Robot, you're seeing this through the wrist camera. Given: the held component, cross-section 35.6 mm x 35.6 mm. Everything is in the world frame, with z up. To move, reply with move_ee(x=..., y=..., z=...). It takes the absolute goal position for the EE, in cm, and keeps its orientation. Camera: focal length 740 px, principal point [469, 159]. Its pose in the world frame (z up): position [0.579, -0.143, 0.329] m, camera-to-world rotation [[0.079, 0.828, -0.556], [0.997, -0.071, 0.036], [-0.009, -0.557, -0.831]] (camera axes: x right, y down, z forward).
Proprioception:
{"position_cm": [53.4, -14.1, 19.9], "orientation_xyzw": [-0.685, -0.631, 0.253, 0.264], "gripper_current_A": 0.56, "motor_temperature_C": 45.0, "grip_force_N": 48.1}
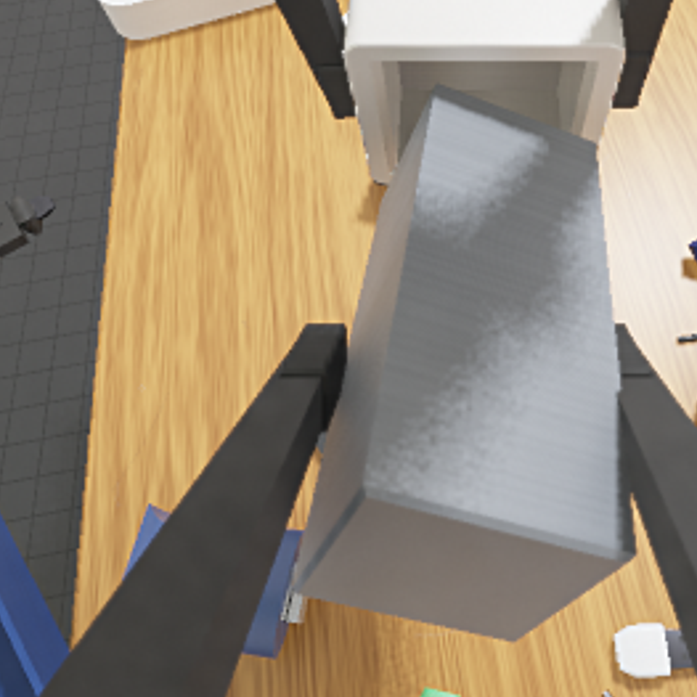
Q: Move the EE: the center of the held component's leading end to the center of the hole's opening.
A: move_ee(x=52.6, y=-14.1, z=20.5)
